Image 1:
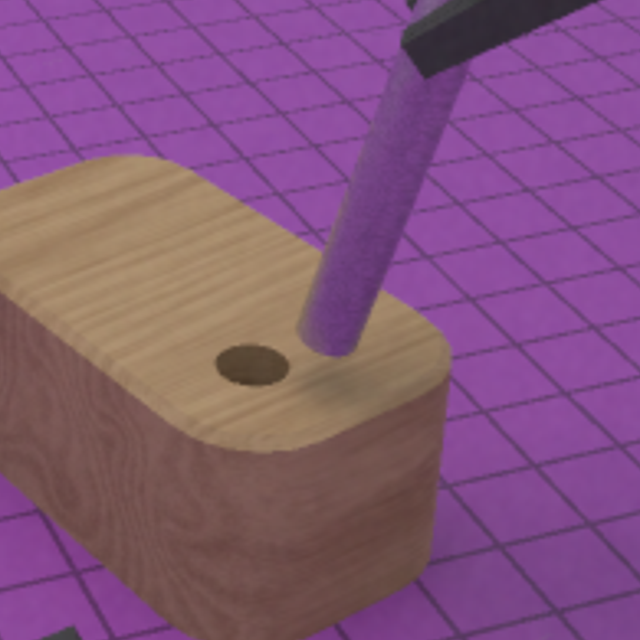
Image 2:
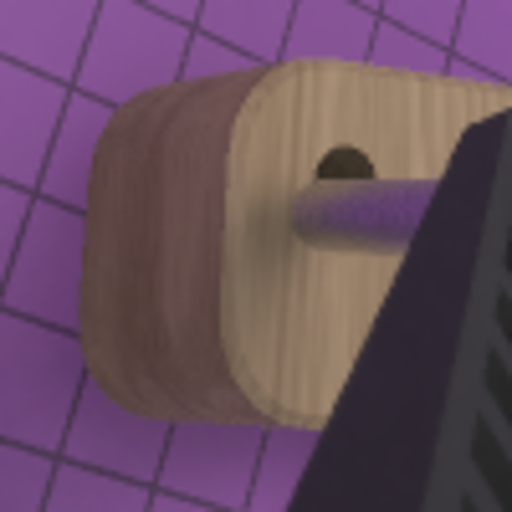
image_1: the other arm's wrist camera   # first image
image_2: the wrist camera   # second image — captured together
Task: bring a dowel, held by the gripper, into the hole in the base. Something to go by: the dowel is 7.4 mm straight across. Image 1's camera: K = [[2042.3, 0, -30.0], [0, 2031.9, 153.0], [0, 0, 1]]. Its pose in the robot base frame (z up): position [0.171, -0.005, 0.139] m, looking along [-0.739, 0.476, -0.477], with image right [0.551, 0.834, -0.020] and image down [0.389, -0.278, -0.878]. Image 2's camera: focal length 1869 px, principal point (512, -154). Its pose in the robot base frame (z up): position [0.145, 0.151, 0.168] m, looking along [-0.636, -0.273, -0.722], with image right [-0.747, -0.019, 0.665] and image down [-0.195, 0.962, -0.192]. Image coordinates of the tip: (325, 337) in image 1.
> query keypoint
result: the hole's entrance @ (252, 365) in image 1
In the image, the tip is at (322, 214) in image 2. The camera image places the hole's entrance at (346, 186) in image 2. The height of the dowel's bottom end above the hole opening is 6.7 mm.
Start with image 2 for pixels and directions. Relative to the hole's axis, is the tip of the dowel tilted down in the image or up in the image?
up
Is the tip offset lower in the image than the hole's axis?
yes
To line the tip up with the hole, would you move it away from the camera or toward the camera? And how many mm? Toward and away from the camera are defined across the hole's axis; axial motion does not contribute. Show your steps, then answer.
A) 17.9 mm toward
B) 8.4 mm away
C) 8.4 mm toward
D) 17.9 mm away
Image 2: tip at (322, 214), hole at (346, 186)
Image 1: tip at (325, 337), hole at (252, 365)
Let g be the gap along the axis, d the offset away from image 2's camera, and s the offset downward in image 2
s ≈ 2.7 mm
In image 2 it looks -2.6 mm out along the axis: 0.6 g + 0.8 d - 0.01 s = -2.6
In image 1 it looks 8.2 mm across the axis (right is positive): -0.77 d + 0.64 s = 8.2
Solving: g = 6.9 mm, d = -8.4 mm
Answer: B
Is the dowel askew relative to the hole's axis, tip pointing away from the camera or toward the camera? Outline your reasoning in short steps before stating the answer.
Tip at (322, 214)
20 mm back along its center line: (403, 217)
If it were straight, that would be at (446, 203)
The difference has a component of 40.0 px toward the camera
At about 8.17 px/mm, that's 40.0 / 8.17 = 4.9 mm
Its back end leans asin(4.9 / 20) = 14° that way, so its tip points away from the camera
Answer: away
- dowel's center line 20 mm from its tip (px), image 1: (377, 204)
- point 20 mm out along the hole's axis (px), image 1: (260, 219)
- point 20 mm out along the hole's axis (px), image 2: (464, 174)
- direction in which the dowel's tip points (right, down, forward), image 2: [-0.47, 0.16, 0.87]
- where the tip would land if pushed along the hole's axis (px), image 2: (285, 217)
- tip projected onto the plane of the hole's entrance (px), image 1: (322, 385)
